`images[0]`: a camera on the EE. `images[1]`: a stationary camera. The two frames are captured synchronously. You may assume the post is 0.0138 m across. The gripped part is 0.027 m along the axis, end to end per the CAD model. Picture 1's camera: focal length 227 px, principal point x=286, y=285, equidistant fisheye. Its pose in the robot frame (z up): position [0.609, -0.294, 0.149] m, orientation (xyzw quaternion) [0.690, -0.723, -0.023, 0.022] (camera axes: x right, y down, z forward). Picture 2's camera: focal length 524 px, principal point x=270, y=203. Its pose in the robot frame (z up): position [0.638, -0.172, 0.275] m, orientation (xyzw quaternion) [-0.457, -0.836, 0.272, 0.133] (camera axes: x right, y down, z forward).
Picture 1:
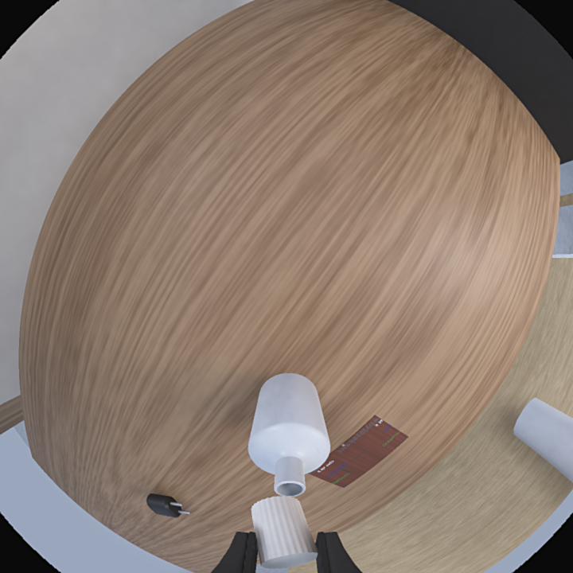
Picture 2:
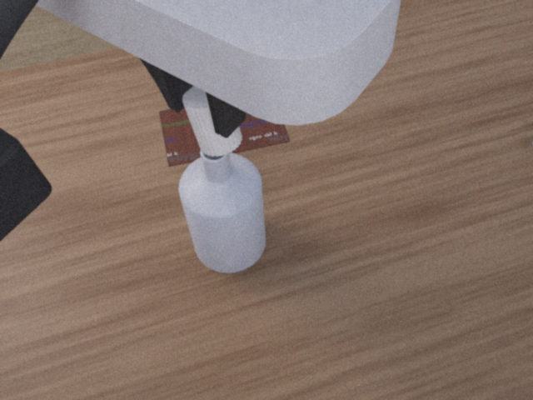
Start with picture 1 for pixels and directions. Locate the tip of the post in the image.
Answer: x=289, y=489

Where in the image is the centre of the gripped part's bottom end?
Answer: x=275, y=507

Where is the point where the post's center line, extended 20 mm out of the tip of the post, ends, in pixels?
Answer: x=290, y=525

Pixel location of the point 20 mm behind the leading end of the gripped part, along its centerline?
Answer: x=286, y=547

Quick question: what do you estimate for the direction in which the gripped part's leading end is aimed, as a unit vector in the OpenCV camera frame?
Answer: [-0.21, -0.07, 0.97]

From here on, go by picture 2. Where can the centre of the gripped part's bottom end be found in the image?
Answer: x=221, y=141

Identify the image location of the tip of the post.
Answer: x=214, y=151

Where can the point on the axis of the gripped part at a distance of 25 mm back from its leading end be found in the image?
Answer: x=206, y=97

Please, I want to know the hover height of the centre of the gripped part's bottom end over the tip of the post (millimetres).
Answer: 10.7 mm

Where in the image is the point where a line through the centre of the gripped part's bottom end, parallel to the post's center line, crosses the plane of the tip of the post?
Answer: x=223, y=156

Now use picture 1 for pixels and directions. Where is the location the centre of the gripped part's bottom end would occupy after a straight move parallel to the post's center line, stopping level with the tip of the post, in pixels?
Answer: x=276, y=489

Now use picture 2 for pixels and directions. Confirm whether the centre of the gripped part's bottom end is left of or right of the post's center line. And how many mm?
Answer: right, 3.7 mm

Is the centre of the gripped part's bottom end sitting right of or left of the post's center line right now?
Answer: right

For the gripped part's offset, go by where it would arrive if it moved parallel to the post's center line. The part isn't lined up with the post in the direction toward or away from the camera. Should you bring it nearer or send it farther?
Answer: Farther

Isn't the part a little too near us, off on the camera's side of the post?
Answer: Yes

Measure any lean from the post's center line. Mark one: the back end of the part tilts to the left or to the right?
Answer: left

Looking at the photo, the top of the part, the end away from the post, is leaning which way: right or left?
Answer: left

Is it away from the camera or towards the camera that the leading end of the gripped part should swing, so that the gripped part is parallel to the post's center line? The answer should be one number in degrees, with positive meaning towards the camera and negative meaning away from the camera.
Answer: -9

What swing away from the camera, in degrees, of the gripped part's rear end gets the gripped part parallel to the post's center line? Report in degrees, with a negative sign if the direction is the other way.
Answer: -9
